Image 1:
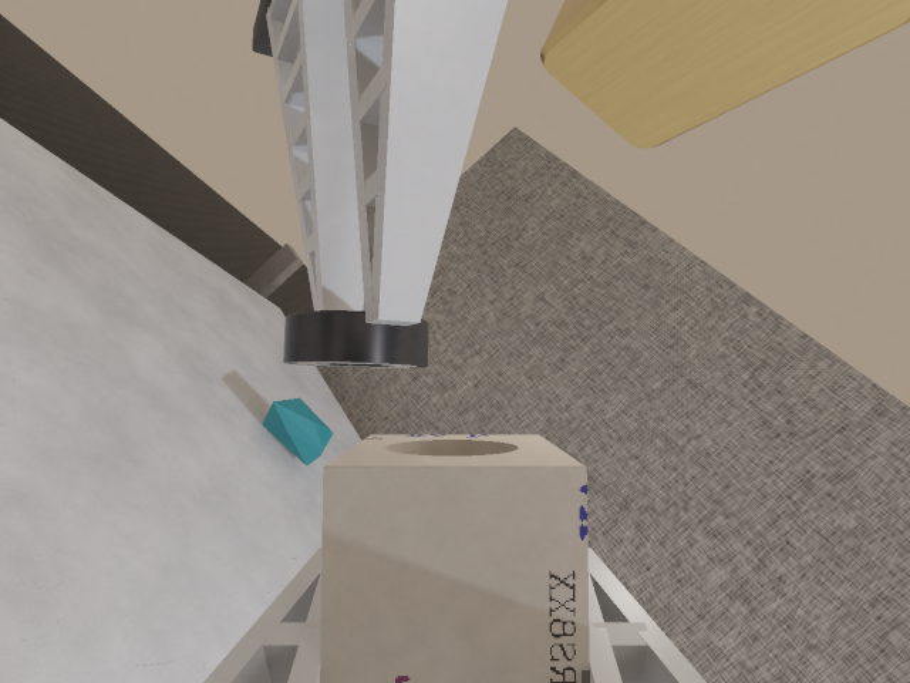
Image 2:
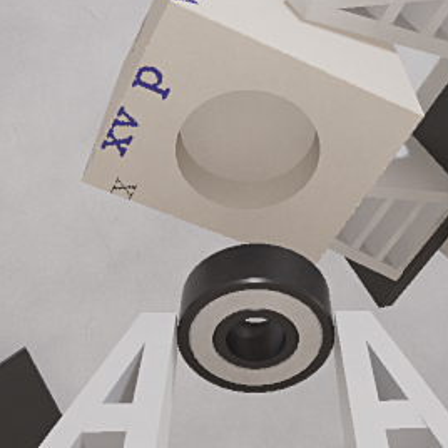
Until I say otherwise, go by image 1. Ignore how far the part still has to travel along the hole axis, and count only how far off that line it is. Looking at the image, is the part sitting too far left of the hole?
Yes

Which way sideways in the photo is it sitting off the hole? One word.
left

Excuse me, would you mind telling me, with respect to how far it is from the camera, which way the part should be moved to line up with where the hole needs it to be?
Farther from the camera

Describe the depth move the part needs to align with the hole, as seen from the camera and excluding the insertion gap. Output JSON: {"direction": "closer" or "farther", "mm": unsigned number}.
{"direction": "farther", "mm": 6.5}
